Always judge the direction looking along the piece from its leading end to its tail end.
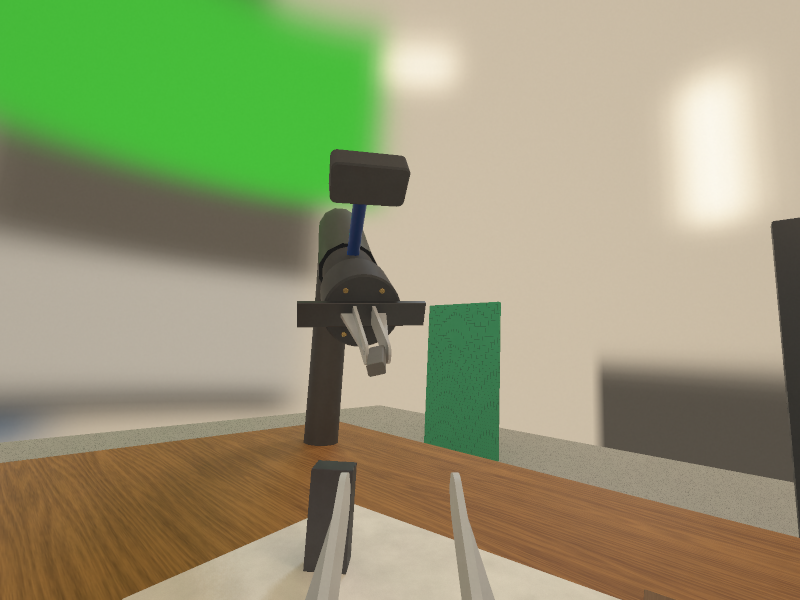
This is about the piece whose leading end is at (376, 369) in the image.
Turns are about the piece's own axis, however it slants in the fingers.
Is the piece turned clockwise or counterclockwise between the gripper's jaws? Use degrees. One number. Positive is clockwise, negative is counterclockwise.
-14.5
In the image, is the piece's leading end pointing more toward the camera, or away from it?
Toward
